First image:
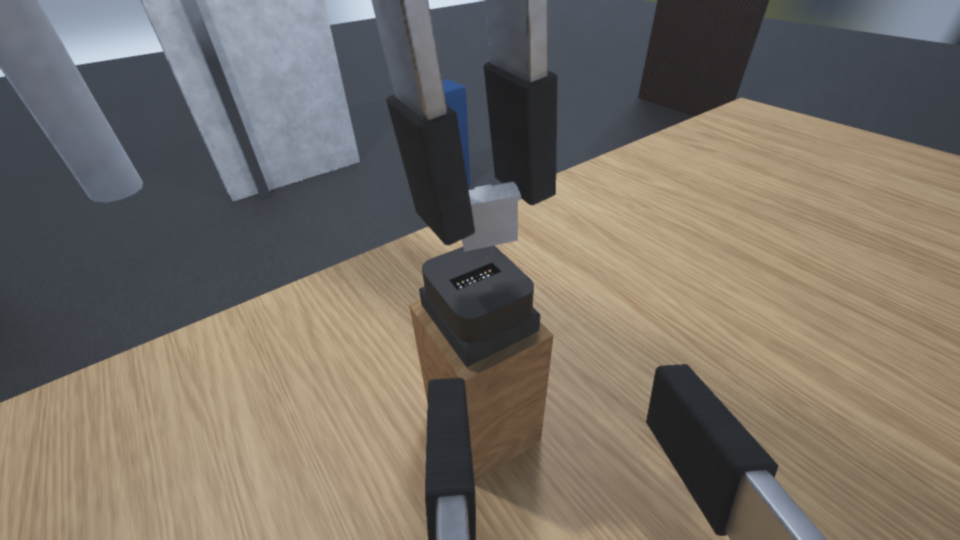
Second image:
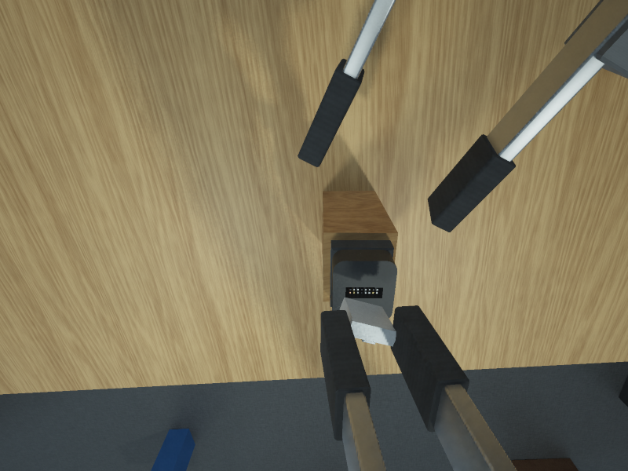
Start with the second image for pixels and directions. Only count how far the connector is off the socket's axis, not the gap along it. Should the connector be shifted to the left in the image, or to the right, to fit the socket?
It should be shifted to the right.
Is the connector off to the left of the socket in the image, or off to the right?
It's off to the left.
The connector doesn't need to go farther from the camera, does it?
Yes, it does.
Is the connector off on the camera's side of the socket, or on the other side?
the camera's side
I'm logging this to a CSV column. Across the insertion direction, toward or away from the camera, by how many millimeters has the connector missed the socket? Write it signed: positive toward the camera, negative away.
5
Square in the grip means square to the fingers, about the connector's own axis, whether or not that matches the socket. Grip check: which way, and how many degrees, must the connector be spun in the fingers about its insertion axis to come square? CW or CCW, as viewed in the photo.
CCW 19°
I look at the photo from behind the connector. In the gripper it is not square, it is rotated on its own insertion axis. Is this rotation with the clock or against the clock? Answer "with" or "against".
with
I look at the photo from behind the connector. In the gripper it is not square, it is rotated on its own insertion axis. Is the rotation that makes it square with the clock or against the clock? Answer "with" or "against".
against
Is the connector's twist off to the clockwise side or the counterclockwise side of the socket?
clockwise
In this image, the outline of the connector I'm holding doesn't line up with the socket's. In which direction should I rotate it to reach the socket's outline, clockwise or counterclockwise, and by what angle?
Counterclockwise, 19°.
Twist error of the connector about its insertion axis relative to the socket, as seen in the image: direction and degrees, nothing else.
clockwise 19°
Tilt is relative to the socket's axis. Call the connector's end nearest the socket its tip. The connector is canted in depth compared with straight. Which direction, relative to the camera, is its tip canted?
Away from the camera
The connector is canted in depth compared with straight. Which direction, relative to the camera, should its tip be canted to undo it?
Toward the camera
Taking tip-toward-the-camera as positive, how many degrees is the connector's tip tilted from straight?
-6 degrees
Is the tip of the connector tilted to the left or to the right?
The tip is tilted to the left.
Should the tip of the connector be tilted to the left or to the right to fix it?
The tip should be tilted to the right.
